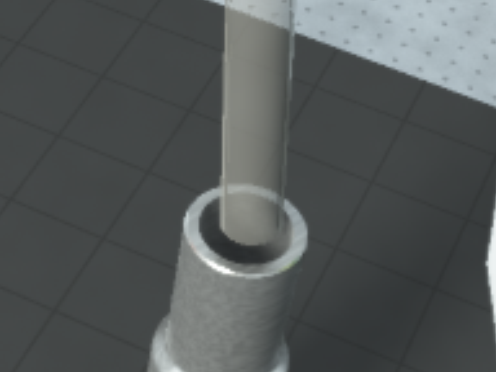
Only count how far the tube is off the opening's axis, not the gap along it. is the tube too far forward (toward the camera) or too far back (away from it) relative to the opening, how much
too far forward, 3.2 mm
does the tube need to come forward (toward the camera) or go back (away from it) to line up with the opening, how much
back, 3.2 mm
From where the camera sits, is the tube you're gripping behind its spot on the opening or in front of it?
In front
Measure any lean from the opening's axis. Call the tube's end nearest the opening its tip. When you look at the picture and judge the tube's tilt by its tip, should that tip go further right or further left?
The tip should go further left.
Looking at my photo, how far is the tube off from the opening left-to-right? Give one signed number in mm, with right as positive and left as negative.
+0.7 mm
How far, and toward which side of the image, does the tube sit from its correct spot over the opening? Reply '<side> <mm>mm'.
right 0.7mm
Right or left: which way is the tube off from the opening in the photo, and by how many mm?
Right, 0.7 mm
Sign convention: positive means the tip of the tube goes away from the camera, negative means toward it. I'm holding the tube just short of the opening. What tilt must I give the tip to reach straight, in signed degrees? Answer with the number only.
2
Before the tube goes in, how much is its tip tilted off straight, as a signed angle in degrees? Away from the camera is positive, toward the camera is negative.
-2°
